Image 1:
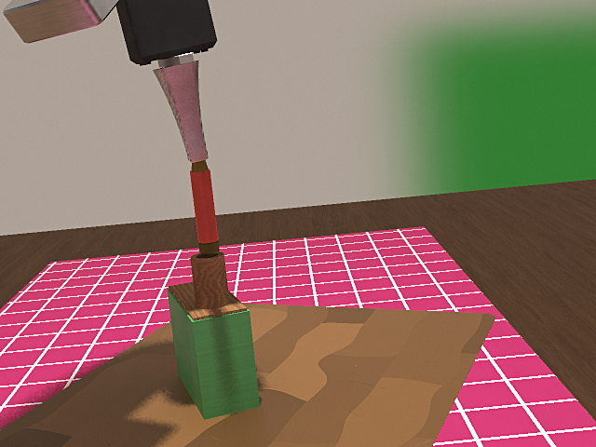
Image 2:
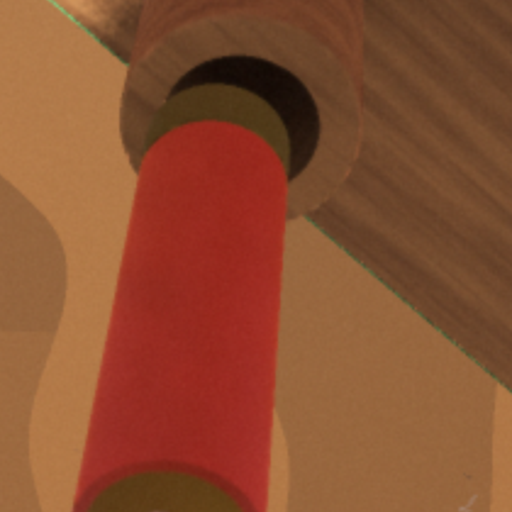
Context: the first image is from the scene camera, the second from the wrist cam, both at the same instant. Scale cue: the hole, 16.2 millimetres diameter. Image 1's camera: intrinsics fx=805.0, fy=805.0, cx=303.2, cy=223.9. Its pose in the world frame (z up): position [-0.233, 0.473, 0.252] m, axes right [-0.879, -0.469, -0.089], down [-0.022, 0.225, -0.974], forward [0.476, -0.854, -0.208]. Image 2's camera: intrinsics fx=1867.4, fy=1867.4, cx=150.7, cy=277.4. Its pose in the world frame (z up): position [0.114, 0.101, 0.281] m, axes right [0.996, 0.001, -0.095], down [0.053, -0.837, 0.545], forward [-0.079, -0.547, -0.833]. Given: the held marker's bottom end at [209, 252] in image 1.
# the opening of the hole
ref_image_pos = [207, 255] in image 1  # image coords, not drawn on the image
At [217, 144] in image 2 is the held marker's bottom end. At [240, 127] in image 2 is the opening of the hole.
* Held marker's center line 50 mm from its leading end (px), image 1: [201, 184]
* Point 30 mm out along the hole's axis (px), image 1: [202, 215]
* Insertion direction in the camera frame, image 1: [0.09, 0.97, 0.21]
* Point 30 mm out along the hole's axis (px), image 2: [221, 289]
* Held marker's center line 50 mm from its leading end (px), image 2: [178, 451]
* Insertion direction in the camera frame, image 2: [0.09, -0.54, 0.83]
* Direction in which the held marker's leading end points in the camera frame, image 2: [0.09, -0.54, 0.84]
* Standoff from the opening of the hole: 0.002 m
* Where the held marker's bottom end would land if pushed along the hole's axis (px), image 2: [219, 133]
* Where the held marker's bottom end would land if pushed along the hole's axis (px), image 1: [210, 255]
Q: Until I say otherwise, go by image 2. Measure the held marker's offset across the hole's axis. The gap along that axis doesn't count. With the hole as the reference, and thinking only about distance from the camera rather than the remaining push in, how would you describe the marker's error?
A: Further from the camera than the target
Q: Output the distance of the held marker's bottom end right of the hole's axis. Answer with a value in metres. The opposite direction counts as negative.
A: -0.002
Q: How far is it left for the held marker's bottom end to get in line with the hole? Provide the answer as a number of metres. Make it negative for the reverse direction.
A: -0.002
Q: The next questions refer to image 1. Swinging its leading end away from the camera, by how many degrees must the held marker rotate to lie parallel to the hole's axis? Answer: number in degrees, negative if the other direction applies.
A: 0
